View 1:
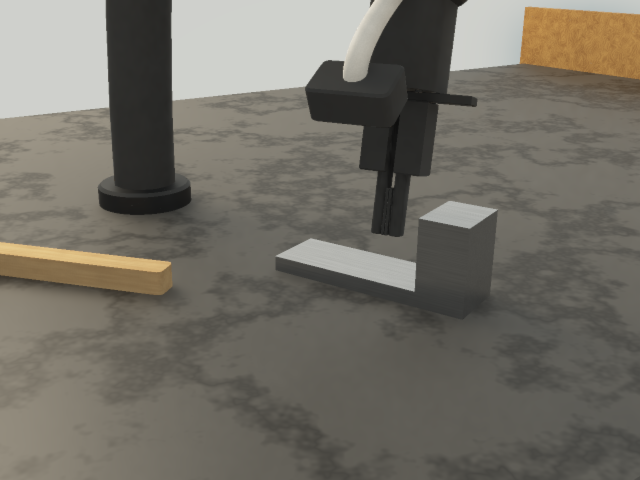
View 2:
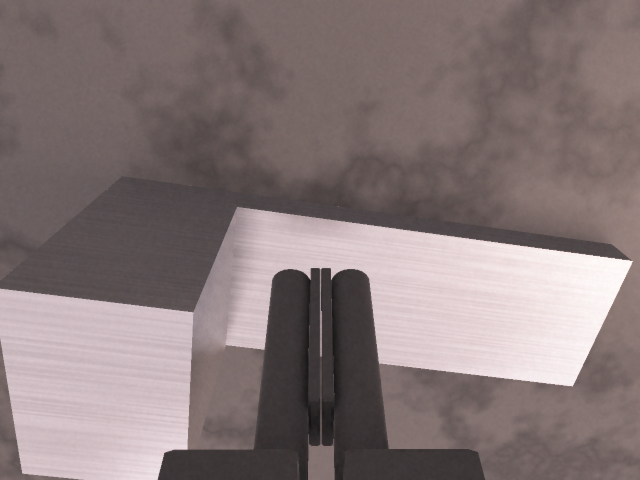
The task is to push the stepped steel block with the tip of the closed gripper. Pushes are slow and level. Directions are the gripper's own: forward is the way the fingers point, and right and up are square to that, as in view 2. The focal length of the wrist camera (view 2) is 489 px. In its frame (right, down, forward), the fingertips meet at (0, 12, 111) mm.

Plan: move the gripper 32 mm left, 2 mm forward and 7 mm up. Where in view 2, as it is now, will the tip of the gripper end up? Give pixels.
(176, 262)

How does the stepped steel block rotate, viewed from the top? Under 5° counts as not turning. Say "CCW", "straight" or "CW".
CCW

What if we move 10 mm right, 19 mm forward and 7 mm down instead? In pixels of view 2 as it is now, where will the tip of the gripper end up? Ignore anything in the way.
(356, 260)

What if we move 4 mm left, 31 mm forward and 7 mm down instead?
(305, 232)

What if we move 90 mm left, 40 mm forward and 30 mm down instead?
(49, 271)

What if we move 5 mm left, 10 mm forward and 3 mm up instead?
(298, 253)
